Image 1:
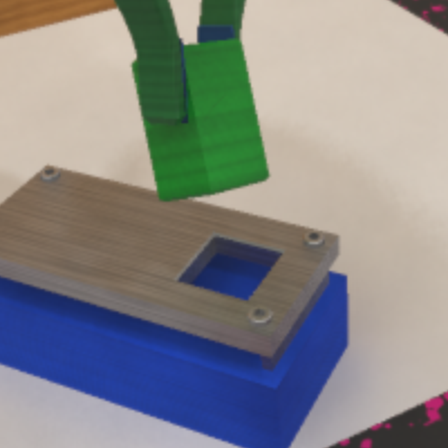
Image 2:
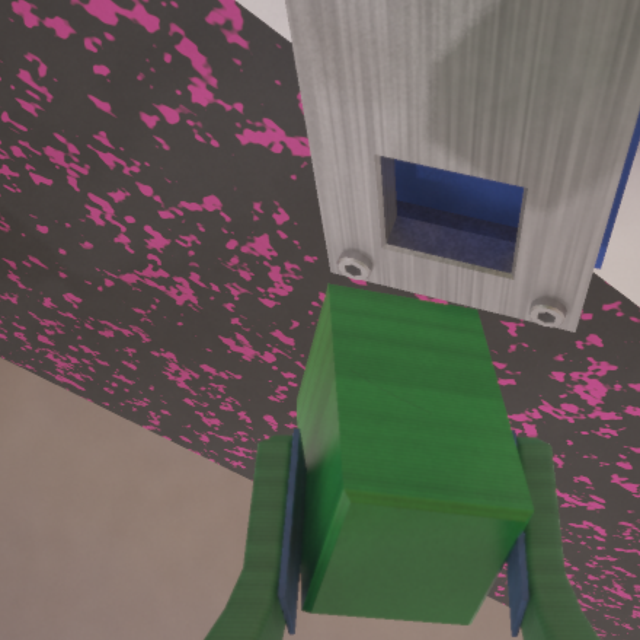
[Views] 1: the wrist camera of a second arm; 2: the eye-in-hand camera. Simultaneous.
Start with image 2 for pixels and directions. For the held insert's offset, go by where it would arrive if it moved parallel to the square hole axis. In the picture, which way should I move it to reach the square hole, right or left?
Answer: right
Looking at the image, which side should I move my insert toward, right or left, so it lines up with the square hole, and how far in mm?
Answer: Right, 2.5 mm
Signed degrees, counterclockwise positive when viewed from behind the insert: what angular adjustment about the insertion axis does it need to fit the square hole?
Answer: +15
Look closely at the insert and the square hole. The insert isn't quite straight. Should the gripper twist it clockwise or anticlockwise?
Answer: anticlockwise
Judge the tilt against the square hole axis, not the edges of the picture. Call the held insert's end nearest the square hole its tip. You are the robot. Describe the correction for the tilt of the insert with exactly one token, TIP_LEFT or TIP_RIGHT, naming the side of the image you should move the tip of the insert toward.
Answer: TIP_RIGHT
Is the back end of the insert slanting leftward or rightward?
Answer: It slants rightward.
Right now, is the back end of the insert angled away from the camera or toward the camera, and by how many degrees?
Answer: Toward the camera, 27 degrees
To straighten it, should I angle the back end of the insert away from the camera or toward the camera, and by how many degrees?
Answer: Away from the camera, 27 degrees
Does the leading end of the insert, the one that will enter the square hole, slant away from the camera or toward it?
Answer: away
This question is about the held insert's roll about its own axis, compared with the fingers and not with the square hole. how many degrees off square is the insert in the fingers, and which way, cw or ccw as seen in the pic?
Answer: 16° cw
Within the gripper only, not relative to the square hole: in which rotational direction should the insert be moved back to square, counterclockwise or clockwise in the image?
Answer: Counterclockwise
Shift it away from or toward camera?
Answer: Away
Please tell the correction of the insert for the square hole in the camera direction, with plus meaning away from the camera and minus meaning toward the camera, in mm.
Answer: +0.6 mm
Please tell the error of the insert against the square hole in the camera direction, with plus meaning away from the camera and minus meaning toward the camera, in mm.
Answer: -0.6 mm
